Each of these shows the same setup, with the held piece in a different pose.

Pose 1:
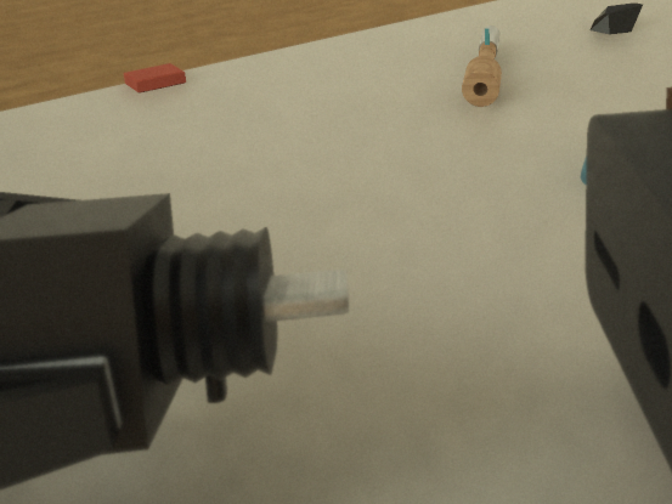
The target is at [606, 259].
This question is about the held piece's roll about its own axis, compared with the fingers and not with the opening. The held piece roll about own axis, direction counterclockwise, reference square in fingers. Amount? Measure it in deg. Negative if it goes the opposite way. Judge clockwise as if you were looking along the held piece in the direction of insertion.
16
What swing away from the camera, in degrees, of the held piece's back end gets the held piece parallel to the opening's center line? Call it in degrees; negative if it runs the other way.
0
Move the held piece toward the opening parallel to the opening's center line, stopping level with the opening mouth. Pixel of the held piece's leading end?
[621, 264]
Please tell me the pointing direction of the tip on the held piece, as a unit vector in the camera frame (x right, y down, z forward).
[0.99, -0.08, 0.13]

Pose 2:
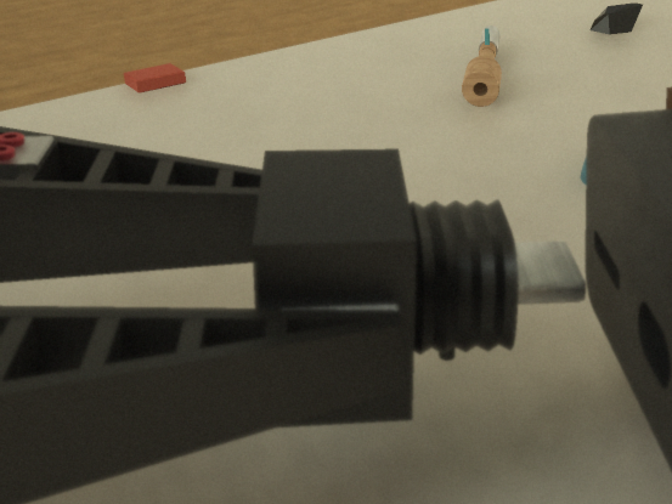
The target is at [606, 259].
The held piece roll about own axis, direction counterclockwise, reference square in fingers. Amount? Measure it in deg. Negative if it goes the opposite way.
0
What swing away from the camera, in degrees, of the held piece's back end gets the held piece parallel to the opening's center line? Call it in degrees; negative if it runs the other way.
2
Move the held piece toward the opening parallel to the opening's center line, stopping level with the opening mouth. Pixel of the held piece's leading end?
[610, 266]
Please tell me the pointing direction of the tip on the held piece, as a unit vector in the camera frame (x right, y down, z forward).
[0.99, -0.01, 0.16]

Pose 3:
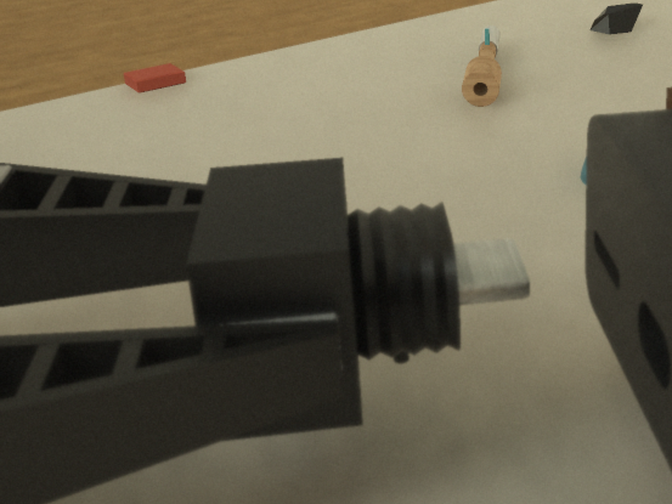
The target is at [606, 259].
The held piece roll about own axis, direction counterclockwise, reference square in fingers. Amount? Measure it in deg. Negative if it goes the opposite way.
0
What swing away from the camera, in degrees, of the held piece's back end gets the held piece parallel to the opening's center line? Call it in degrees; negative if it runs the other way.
0
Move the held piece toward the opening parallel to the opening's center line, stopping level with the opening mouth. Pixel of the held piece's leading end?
[606, 259]
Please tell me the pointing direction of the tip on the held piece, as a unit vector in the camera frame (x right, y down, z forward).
[0.99, -0.08, 0.13]

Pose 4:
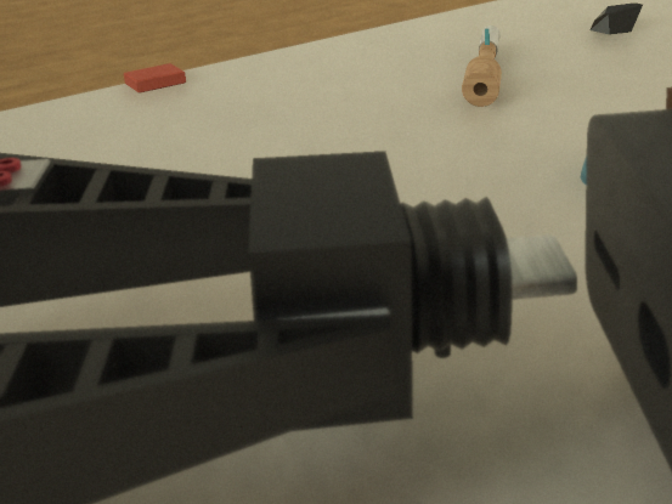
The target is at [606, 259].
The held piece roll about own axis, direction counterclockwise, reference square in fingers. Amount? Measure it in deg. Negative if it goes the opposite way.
0
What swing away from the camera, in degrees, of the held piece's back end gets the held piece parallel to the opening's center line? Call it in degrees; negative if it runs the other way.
3
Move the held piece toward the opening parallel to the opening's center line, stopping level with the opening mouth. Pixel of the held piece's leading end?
[606, 259]
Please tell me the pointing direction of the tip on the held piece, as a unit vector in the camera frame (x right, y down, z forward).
[0.98, -0.05, 0.19]

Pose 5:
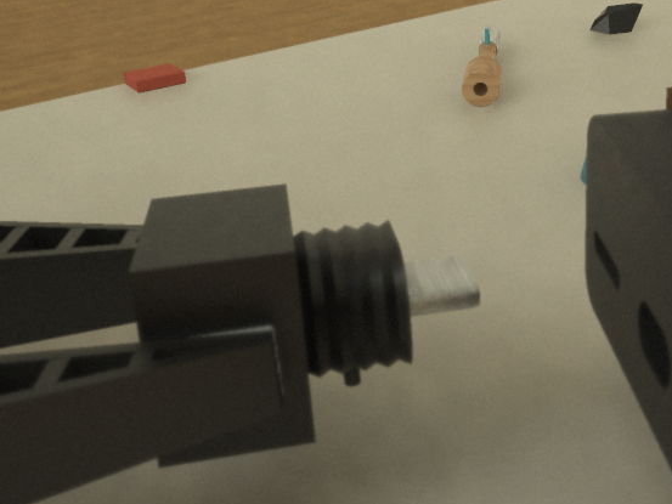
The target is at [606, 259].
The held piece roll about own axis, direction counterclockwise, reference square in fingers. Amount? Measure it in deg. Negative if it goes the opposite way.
0
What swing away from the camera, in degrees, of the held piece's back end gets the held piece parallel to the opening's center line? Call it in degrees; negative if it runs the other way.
4
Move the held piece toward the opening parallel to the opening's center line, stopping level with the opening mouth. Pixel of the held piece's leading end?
[606, 267]
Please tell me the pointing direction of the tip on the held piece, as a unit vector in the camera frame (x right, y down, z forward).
[0.97, -0.11, 0.20]

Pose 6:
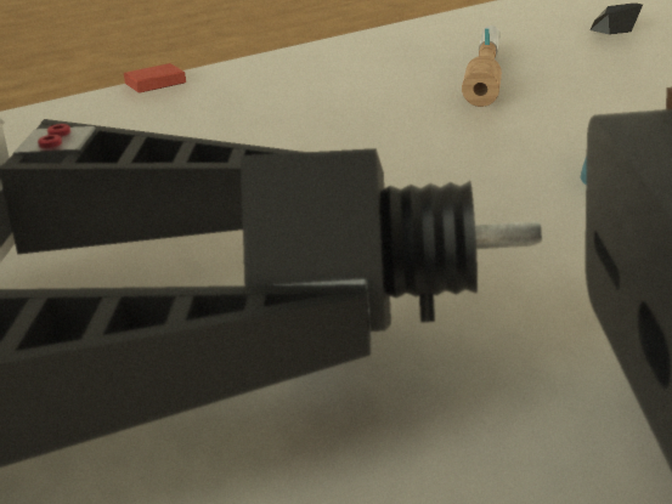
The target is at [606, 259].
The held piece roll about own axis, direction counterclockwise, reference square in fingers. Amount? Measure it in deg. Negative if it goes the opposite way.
30
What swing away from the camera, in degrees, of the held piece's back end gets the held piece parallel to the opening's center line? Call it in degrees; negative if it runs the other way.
-3
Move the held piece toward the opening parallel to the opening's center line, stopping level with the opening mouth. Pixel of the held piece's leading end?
[581, 230]
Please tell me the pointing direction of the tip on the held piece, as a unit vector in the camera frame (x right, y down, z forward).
[1.00, -0.05, 0.07]

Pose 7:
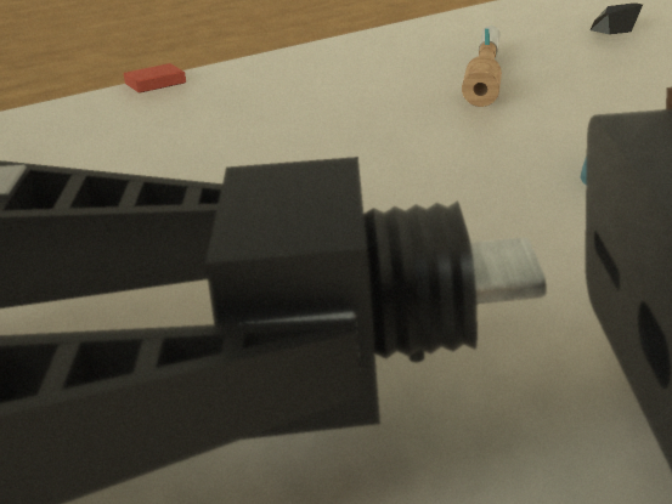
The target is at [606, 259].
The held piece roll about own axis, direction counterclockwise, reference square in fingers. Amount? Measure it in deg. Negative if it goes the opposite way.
0
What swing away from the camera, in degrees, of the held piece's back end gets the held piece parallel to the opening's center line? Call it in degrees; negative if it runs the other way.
0
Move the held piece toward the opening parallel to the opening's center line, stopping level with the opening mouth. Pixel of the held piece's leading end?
[606, 259]
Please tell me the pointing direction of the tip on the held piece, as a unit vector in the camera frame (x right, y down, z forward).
[0.99, -0.08, 0.13]

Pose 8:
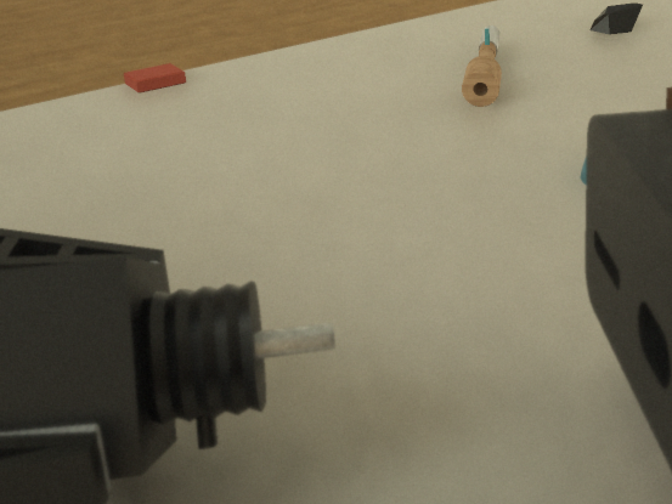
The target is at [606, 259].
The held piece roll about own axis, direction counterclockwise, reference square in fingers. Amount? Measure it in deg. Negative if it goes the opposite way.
30
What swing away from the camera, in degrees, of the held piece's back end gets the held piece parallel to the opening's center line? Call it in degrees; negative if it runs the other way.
2
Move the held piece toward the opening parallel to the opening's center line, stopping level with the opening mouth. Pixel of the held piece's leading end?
[611, 307]
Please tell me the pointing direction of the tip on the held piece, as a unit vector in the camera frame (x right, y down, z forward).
[0.98, -0.09, 0.17]
